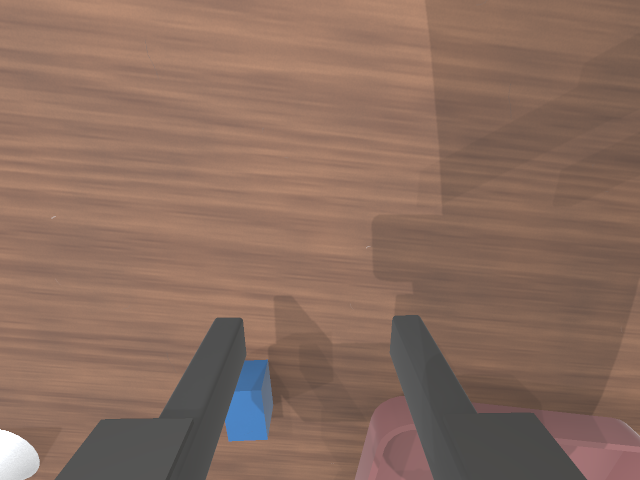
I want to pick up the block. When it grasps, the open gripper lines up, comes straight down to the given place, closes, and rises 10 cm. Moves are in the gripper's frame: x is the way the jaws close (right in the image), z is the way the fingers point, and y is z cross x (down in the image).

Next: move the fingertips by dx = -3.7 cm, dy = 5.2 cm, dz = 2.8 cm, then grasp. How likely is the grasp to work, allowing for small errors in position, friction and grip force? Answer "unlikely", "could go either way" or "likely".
could go either way
